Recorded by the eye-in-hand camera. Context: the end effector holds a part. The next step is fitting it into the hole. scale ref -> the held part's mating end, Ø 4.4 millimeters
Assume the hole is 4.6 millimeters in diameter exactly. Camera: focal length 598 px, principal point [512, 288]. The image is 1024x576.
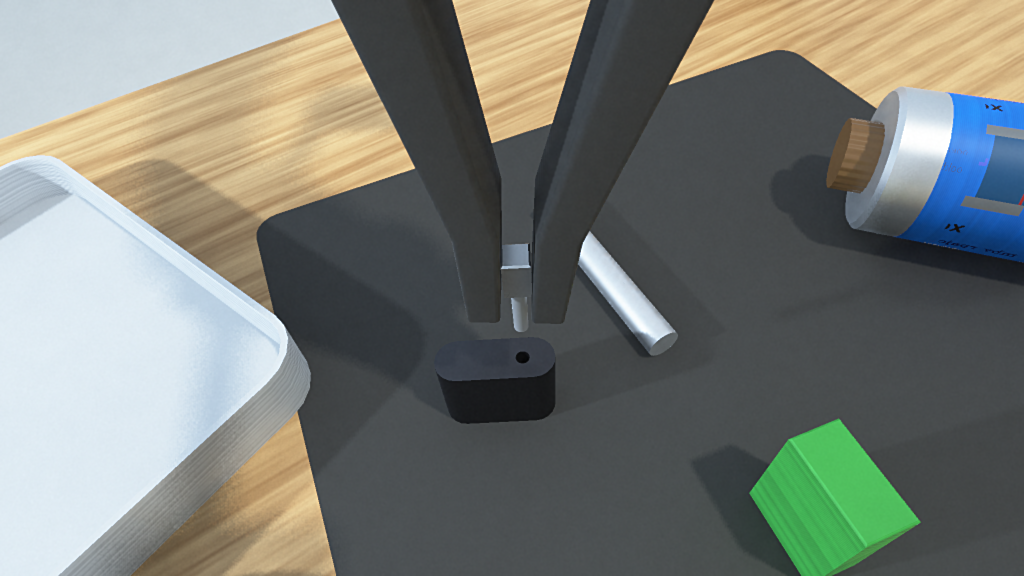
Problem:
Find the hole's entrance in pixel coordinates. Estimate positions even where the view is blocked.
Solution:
[522, 357]
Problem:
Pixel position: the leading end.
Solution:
[521, 326]
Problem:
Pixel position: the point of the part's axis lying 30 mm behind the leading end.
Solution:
[516, 269]
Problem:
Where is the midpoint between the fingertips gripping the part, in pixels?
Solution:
[516, 287]
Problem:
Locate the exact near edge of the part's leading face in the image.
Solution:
[521, 331]
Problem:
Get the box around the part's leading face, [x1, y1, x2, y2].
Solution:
[515, 321, 526, 331]
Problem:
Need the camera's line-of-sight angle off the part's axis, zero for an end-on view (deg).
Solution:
29.7°
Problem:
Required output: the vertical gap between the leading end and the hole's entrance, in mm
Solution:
16.5 mm
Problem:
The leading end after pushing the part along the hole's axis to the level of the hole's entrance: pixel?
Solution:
[523, 355]
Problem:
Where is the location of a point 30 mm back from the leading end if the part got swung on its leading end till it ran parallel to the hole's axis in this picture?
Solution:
[515, 262]
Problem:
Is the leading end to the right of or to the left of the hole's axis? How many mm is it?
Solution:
Right, 0.4 mm
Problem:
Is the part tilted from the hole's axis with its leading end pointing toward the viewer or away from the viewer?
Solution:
Away
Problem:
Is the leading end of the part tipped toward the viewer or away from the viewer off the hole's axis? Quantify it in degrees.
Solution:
Away, 4.7°
